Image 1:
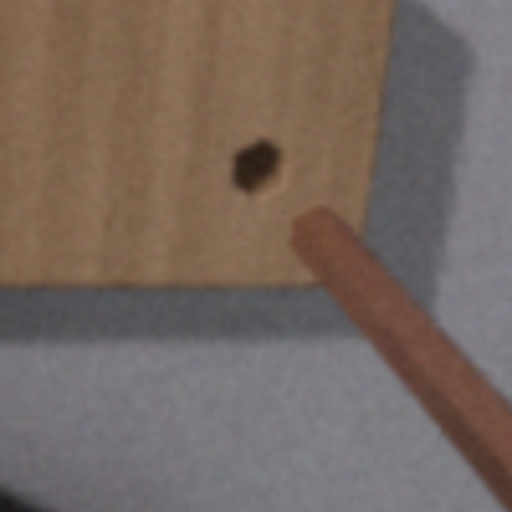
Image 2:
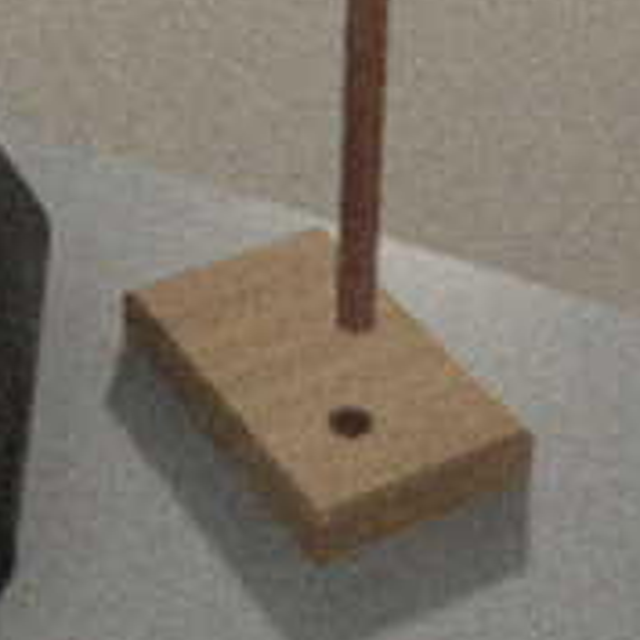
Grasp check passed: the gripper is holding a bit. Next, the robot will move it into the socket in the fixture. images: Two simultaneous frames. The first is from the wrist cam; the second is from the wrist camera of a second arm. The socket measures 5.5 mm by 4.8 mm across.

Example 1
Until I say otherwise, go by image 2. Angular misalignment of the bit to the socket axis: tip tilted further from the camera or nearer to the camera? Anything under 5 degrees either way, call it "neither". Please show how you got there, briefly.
If it were straight, the bit would be seen about 50° from end-on
It's seen about 50° from end-on
Its rear end leans 50 - 50 = 0°
=> neither
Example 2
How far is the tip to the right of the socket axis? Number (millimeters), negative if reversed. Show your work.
Tip at [355, 323], socket at [350, 421]
Gap along the axis ≈ 14.6 mm
Pushed straight in, it lands at [351, 421]
Its miss has a component of 0.7 px to the right
Scale that way ≈ 8.81 px/mm
Offset = 0.7 / 8.81 = 0.1 mm
=> +0.1
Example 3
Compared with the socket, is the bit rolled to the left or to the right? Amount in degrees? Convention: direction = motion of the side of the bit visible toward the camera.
0 degrees
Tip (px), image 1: [314, 230]
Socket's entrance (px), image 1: [260, 170]
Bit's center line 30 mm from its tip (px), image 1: [455, 392]
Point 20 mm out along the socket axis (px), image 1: [335, 256]
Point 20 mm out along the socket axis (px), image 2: [355, 285]
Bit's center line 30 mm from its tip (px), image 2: [363, 98]
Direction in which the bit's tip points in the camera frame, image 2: [0.06, 0.81, 0.58]
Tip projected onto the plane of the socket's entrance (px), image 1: [260, 169]
